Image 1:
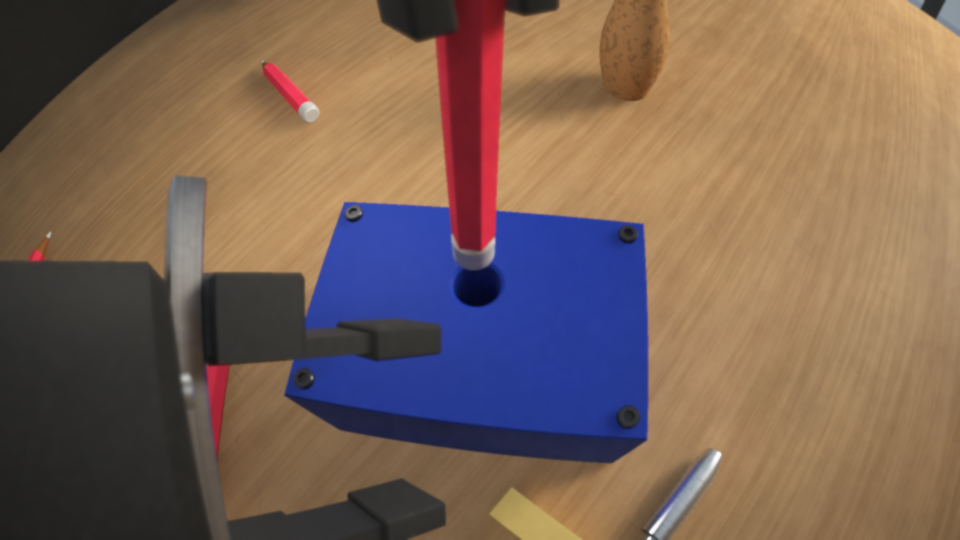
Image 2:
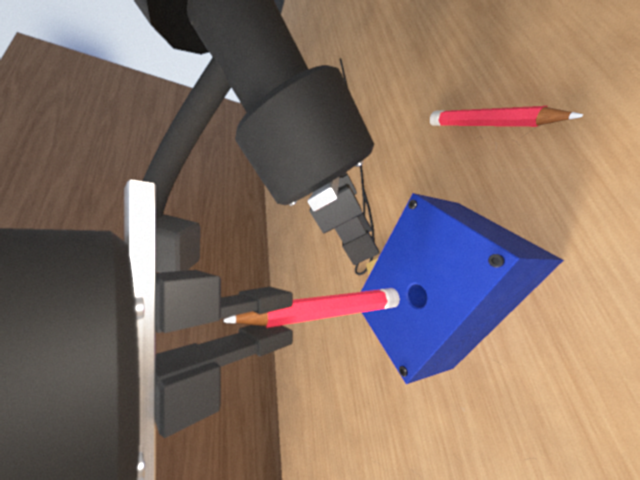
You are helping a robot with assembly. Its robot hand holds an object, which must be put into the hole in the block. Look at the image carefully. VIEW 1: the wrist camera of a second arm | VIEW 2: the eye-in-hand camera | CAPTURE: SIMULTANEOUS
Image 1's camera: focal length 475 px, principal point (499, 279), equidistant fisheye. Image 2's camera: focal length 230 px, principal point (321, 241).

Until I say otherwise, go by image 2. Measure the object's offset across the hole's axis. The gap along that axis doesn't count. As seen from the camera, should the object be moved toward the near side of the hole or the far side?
near
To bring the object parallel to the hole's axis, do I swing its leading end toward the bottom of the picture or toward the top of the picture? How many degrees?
2 degrees down
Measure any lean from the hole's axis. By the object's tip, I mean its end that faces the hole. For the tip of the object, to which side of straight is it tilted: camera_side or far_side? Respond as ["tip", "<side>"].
["tip", "camera_side"]
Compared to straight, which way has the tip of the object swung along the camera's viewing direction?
Toward the camera
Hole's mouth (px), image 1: (477, 283)
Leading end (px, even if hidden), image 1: (473, 254)
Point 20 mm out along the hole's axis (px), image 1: (471, 244)
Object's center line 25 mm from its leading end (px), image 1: (471, 189)
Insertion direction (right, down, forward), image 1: [0.03, 0.49, 0.87]
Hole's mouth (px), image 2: (416, 295)
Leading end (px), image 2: (393, 297)
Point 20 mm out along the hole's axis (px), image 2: (390, 298)
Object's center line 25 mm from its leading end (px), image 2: (356, 302)
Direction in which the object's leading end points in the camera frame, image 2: [0.90, 0.00, 0.44]
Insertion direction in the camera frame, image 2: [0.88, 0.05, 0.47]
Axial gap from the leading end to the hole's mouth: 16.9 mm
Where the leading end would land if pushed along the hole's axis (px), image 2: (414, 295)
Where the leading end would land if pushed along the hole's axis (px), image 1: (478, 286)
